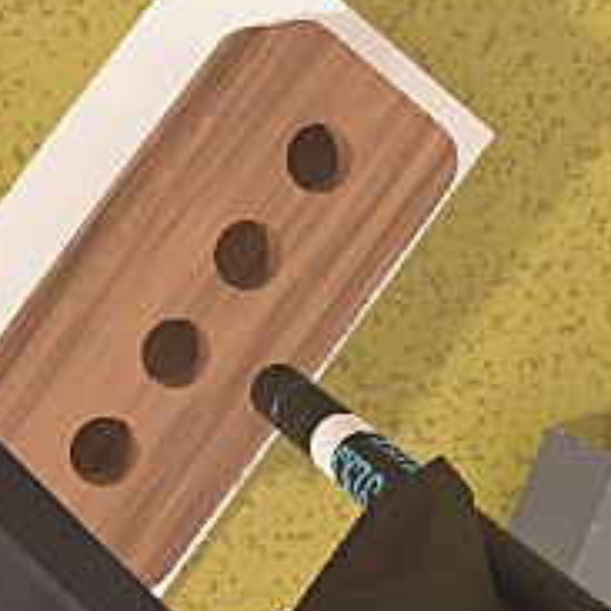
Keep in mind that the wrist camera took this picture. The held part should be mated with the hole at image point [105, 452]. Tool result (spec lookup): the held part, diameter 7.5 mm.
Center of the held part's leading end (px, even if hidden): [275, 388]
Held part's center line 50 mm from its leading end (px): [444, 529]
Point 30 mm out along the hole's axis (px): [146, 507]
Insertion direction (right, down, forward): [-0.36, -0.11, 0.93]
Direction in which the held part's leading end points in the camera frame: [-0.40, -0.20, 0.89]
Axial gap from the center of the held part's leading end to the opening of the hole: 31.3 mm
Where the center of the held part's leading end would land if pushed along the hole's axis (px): [214, 347]
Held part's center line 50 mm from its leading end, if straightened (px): [423, 487]
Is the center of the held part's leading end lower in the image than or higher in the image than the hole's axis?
Higher
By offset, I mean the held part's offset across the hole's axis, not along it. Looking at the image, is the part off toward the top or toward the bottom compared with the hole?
It's off toward the top of the image.
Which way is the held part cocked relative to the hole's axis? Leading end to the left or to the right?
Left
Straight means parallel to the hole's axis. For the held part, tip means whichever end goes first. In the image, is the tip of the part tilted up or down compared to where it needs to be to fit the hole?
up
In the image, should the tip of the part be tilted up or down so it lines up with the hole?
down
